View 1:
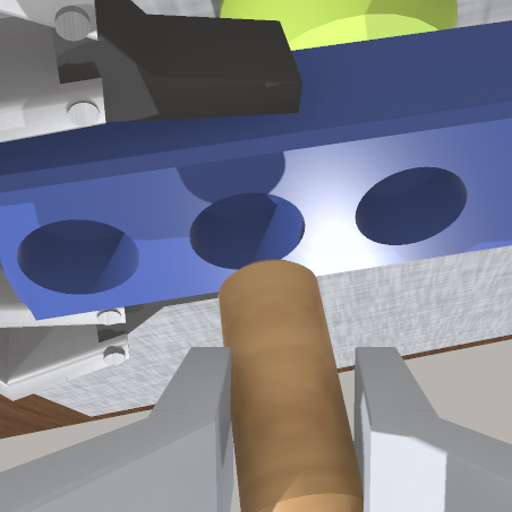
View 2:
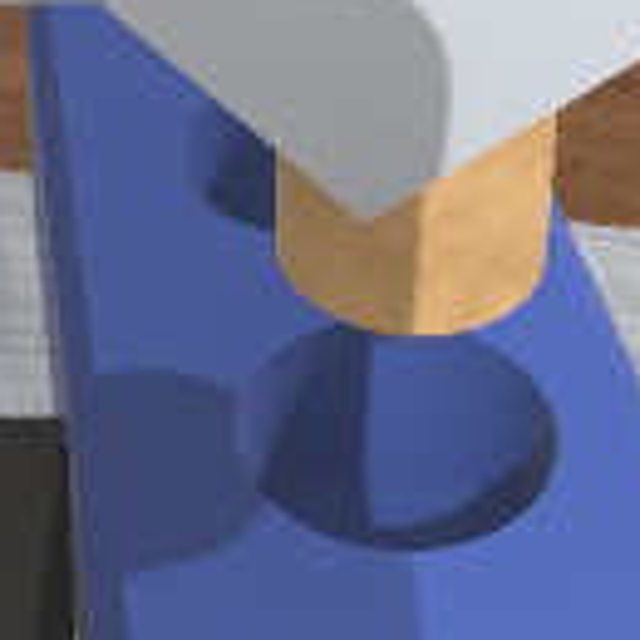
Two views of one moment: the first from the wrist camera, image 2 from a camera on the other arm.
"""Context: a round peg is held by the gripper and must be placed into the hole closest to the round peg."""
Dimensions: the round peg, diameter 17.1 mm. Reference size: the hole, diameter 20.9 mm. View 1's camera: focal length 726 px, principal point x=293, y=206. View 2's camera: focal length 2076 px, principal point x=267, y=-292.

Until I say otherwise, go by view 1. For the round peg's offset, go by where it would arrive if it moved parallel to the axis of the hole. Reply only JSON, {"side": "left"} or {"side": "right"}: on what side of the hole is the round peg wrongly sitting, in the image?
{"side": "right"}
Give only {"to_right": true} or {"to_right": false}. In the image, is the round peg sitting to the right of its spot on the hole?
{"to_right": true}
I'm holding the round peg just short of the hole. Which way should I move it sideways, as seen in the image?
Left.
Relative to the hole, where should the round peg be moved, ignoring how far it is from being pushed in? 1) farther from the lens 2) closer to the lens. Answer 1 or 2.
2
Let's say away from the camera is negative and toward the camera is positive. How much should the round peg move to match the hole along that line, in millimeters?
+0.9 mm
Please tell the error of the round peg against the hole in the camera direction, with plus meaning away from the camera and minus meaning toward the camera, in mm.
+0.9 mm
